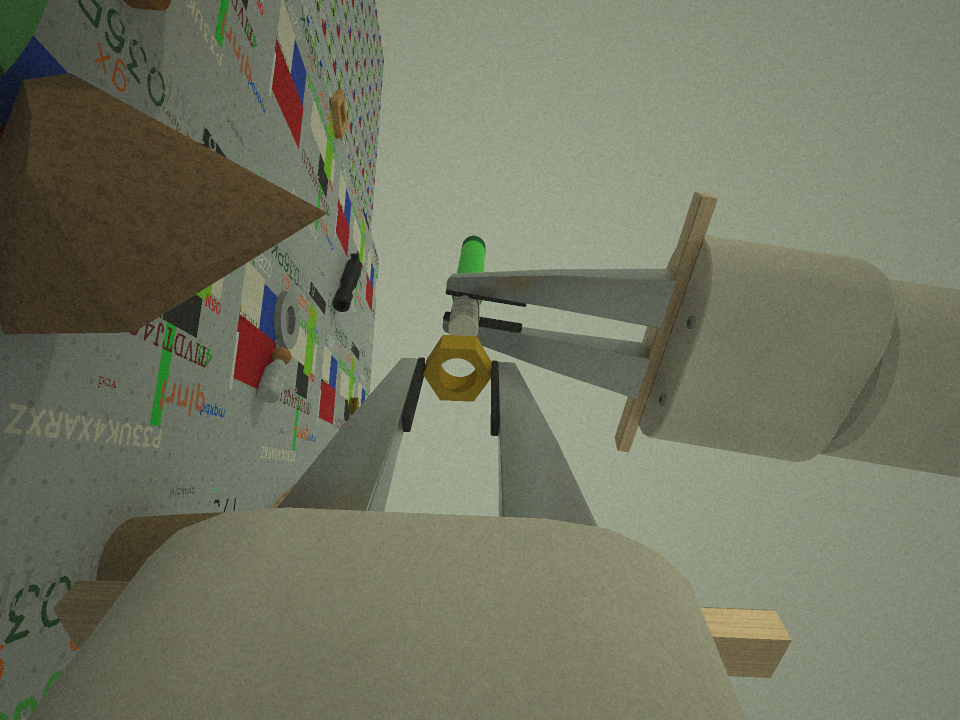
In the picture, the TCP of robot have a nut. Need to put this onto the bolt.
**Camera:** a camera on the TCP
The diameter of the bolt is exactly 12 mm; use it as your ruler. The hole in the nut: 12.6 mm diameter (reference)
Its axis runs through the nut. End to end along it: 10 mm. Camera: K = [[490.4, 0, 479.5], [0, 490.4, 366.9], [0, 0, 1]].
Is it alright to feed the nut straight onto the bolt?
Yes. It's lined up and straight, so push it straight on.

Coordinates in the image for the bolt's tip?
(463, 329)

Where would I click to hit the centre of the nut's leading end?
(459, 360)

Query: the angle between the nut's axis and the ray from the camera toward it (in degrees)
28.2

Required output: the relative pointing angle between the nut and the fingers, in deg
0.0

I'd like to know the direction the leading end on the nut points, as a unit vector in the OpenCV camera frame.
[0.02, -0.48, 0.88]
